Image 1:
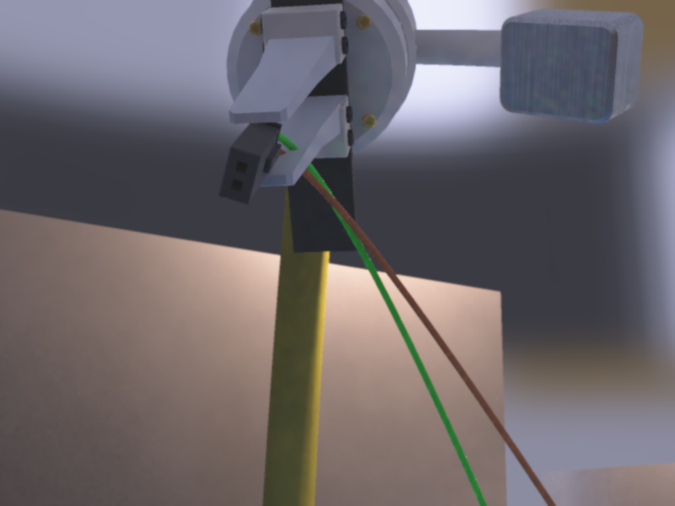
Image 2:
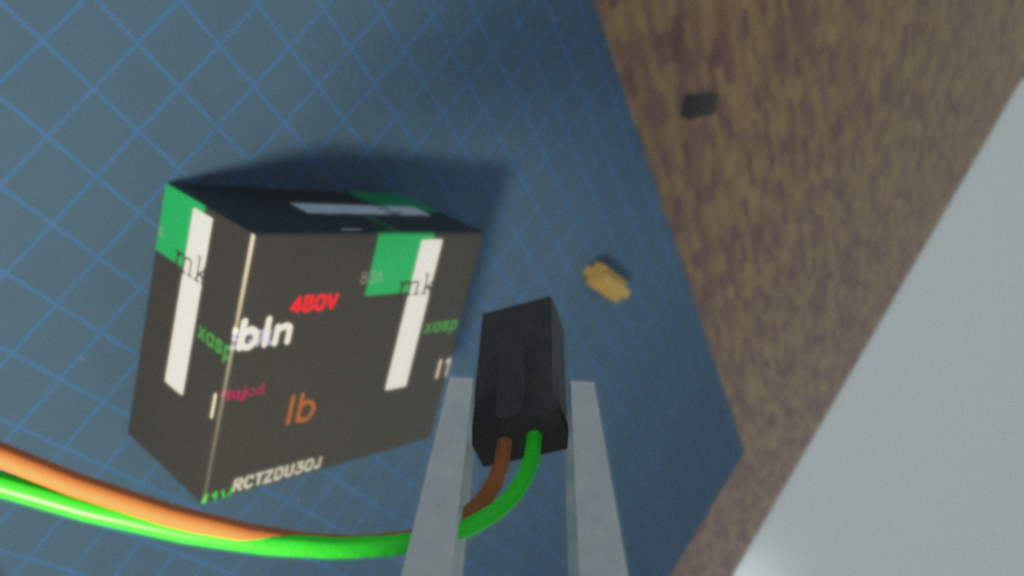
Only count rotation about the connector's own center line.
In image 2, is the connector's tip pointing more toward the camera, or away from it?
Away
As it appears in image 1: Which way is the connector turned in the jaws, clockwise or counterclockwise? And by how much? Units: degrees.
20° clockwise
